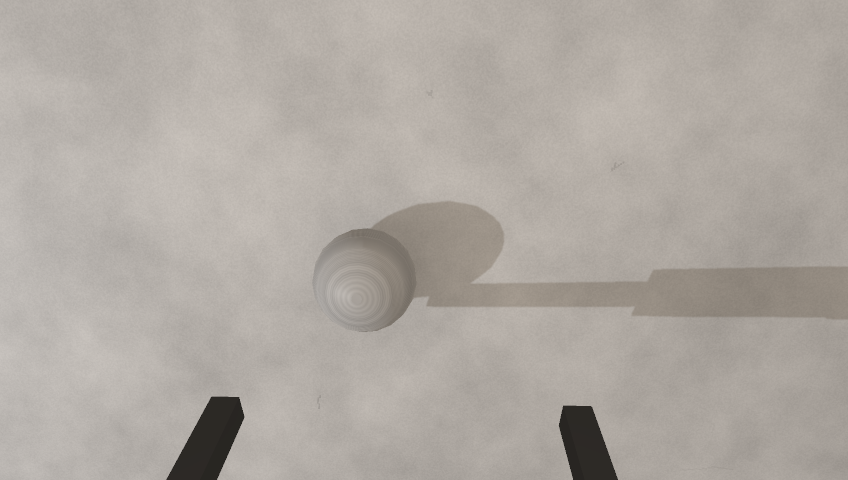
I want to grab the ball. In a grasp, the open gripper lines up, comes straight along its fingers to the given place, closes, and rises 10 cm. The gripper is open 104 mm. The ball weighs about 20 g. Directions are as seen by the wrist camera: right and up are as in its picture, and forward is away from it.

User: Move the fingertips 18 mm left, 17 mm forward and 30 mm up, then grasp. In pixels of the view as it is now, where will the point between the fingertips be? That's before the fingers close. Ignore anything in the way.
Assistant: (352, 310)

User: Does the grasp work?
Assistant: No.

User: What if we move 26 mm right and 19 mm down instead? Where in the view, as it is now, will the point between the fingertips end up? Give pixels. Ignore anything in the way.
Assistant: (479, 468)

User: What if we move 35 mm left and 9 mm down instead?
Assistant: (293, 437)

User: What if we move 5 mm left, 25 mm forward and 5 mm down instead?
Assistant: (390, 400)

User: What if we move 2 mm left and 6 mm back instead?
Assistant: (392, 417)

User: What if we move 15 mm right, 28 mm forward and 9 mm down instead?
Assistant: (441, 408)

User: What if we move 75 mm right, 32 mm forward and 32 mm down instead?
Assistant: (594, 460)
